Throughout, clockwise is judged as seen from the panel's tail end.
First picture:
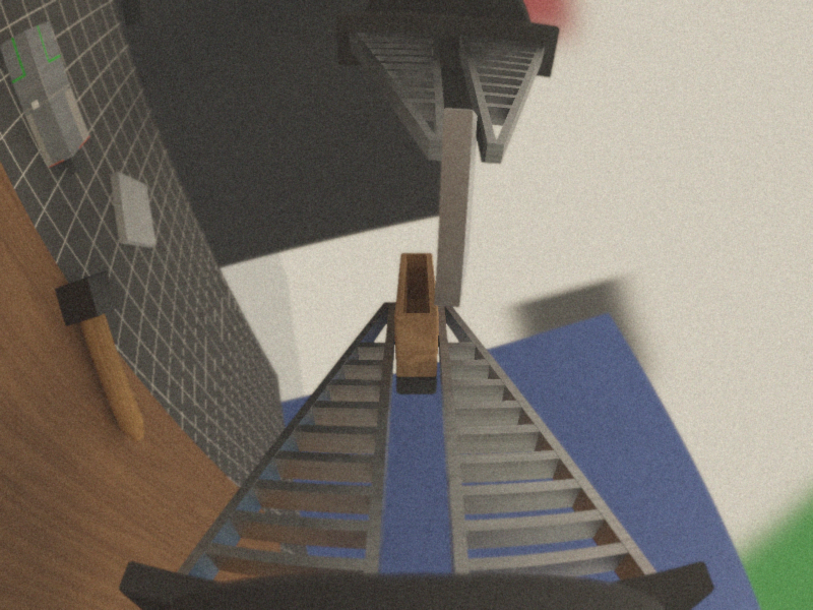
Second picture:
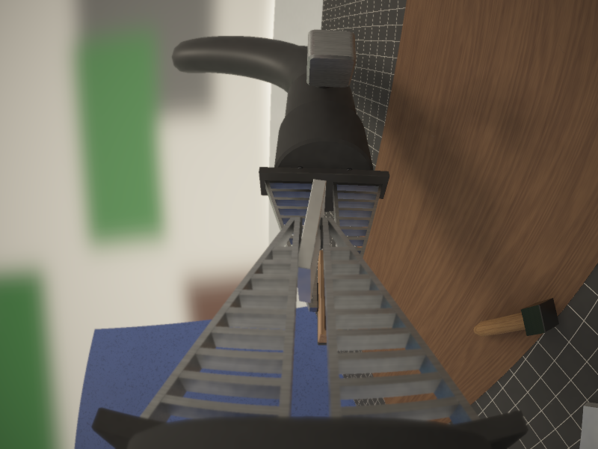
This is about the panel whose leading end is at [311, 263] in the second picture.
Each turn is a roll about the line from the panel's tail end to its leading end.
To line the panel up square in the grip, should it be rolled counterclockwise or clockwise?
counterclockwise
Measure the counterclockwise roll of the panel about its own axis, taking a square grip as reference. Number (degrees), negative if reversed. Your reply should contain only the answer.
-9
